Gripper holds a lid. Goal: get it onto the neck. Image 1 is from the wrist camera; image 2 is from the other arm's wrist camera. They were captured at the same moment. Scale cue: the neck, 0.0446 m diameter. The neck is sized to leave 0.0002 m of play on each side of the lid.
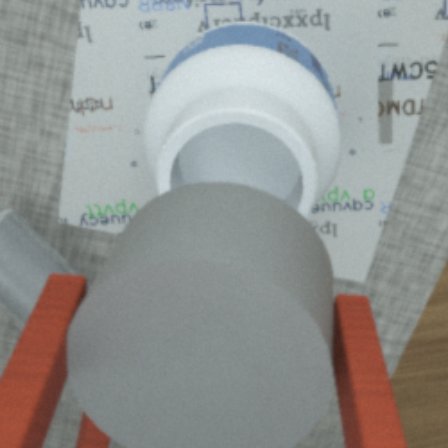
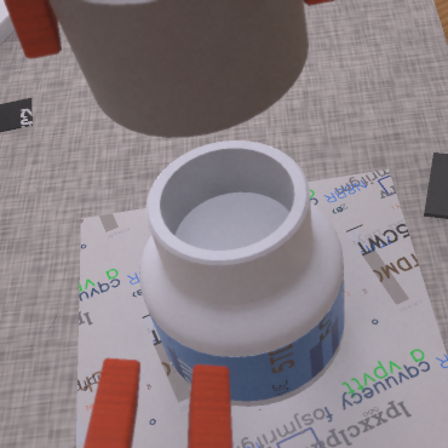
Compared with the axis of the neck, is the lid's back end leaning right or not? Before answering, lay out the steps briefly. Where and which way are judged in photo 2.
Leading end at (198, 57)
10 mm back along its center line: (187, 18)
If it were straight, that would be at (190, 17)
The difference has a component of 3.2 px left
At about 4.9 px/mm, that's 3.2 / 4.9 = 0.7 mm
Its back end leans asin(0.7 / 10) = 4° that way, so its leading end points right
Final answer: no

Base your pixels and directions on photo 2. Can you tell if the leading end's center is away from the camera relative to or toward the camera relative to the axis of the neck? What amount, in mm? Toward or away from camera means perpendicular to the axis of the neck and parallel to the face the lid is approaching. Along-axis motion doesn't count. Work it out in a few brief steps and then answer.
Photo 2: leading end at (198, 57), neck at (226, 196)
Photo 1: leading end at (223, 280), neck at (236, 186)
Let g be the gap along the axis, d the offset away from photo 2's camera, and s the offset to the right in photo 2
s ≈ 0.2 mm
In photo 2 it looks 30.3 mm out along the axis: 0.68 g + 0.73 d = 30.3
In photo 1 it looks 20.8 mm out along the axis: 0.42 g - 0.91 d + 0.01 s = 20.8
Solving: g = 46.2 mm, d = -1.5 mm
Final answer: toward, 1.5 mm

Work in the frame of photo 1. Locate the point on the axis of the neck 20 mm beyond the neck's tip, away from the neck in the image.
(232, 219)

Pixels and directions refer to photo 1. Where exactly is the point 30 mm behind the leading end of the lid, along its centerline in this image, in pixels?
(199, 370)

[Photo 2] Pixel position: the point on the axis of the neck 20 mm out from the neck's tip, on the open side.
(215, 142)

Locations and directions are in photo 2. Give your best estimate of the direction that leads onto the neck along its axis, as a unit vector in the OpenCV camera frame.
[0.08, 0.56, 0.82]

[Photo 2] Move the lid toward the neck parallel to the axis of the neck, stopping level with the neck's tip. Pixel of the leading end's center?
(228, 200)

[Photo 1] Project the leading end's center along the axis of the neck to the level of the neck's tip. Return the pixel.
(237, 190)

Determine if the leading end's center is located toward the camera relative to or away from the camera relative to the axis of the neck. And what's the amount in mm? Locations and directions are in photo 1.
away, 1.4 mm

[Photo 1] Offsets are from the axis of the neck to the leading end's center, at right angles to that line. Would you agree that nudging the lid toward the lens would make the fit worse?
No

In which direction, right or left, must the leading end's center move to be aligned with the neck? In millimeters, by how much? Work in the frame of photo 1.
left, 0.2 mm

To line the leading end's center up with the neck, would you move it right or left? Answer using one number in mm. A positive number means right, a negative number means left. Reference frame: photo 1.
-0.2
